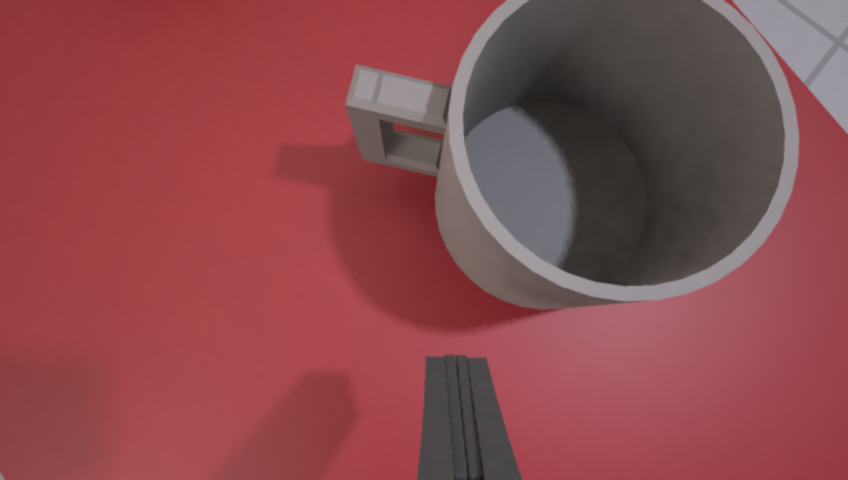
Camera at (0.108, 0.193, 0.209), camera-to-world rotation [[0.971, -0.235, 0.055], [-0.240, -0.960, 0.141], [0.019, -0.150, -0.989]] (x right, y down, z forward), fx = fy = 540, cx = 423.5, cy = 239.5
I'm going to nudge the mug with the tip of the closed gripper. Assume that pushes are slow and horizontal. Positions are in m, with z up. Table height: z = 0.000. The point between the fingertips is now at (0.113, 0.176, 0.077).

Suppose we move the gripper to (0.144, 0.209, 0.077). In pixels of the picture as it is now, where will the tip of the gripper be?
(541, 222)

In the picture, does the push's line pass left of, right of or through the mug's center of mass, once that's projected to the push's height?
Through it

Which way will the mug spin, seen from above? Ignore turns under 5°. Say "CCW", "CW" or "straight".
straight

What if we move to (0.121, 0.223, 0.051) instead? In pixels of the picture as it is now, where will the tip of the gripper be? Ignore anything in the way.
(431, 212)

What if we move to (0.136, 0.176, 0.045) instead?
(517, 354)
